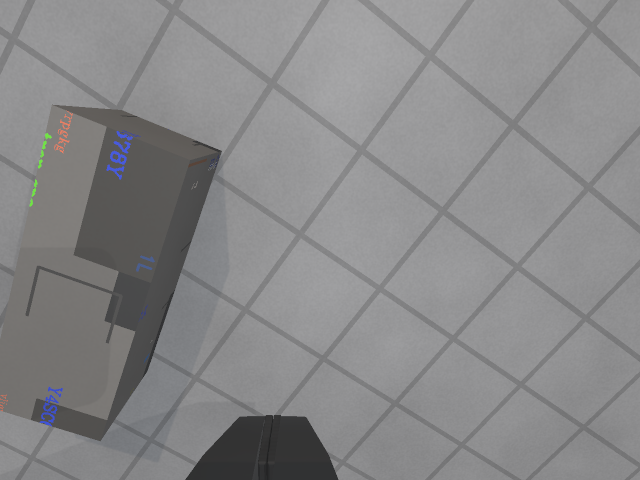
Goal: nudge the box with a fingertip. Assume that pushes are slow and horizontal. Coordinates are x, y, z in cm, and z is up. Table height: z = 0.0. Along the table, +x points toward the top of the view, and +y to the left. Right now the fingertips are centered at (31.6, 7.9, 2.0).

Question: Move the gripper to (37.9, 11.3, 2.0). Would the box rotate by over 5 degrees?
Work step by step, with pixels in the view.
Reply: The push goes from (273, 425) to (117, 199).
In the view, it goes mostly up.
The center of mass is at (111, 270). Projected to the push's height, it's at (101, 277).
The push's line passes right of the center of mass.
Pushing up, right of the center of mass, turns it counterclockwise.
Answer: Yes

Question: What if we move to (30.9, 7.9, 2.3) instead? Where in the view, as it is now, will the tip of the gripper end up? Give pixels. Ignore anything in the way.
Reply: (273, 457)
